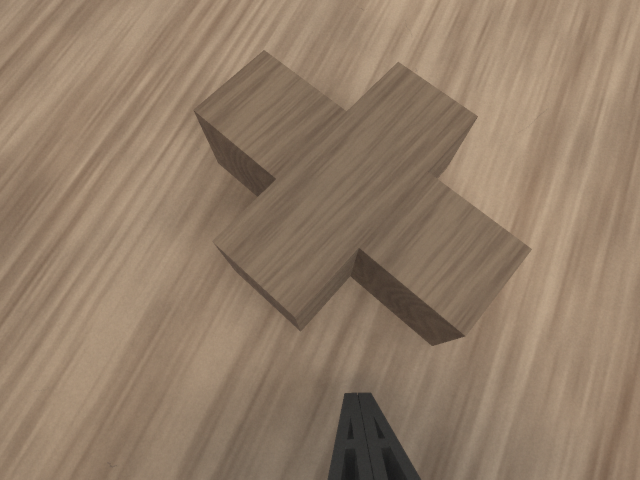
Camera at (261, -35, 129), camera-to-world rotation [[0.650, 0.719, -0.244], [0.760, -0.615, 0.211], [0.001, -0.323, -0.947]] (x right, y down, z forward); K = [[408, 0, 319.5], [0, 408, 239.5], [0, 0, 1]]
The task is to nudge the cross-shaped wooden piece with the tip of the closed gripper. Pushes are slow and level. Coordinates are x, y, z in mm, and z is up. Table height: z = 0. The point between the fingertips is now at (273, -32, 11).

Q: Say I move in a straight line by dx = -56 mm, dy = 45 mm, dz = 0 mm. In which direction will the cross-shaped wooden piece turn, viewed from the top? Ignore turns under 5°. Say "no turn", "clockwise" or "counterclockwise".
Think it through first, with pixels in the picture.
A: The push goes from (357, 407) to (344, 169).
In the picture, it goes mostly up.
The center of mass is at (348, 198). Projected to the push's height, it's at (347, 204).
The push's line passes through the center of mass.
Pushing up, through the center of mass, slides it with almost no turn.
Answer: no turn

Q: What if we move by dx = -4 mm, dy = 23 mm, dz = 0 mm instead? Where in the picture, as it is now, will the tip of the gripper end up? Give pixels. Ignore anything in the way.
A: (407, 336)

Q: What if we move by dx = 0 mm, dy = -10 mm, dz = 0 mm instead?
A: (328, 434)

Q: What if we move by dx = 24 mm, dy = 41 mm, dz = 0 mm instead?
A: (529, 373)
